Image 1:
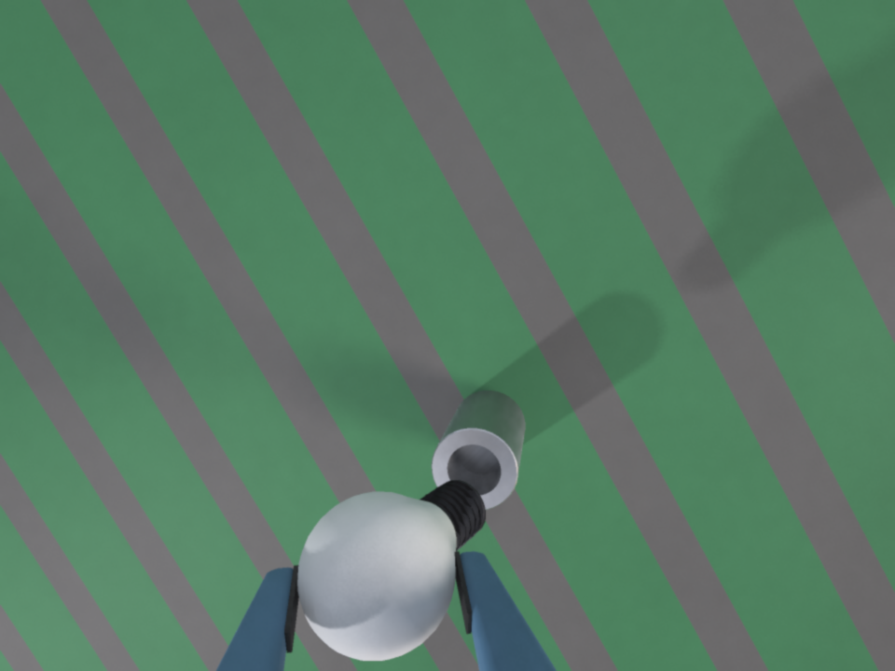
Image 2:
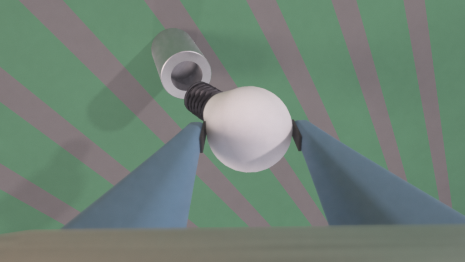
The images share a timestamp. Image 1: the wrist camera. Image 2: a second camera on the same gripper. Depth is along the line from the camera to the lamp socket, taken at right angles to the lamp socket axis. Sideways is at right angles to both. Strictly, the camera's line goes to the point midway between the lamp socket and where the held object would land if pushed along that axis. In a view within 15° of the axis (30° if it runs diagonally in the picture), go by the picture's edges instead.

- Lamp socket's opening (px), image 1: (473, 470)
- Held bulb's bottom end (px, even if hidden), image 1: (461, 506)
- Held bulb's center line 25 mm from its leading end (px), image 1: (411, 545)
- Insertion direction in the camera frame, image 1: [0.18, -0.18, 0.97]
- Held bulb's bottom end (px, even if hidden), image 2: (197, 96)
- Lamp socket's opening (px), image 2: (186, 76)
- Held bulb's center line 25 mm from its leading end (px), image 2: (229, 116)
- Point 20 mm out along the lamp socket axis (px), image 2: (194, 91)
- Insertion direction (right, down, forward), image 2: [-0.31, -0.53, 0.79]
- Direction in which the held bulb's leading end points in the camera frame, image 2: [-0.64, -0.43, 0.64]
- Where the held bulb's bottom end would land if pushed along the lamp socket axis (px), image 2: (186, 76)
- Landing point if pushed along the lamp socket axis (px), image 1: (473, 470)
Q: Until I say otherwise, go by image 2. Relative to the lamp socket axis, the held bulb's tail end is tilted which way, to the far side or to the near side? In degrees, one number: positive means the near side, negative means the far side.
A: -8
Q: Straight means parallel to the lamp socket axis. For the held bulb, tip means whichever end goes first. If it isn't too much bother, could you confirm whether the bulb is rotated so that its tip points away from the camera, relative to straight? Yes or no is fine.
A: No
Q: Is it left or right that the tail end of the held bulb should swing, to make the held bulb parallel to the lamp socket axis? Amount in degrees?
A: 20° left
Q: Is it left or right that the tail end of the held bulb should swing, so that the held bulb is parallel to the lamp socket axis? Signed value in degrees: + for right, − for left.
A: -20
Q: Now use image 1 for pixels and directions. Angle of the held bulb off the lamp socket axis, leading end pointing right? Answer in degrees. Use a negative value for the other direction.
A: 21
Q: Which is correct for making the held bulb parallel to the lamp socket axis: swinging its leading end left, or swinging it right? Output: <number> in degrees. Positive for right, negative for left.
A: -21
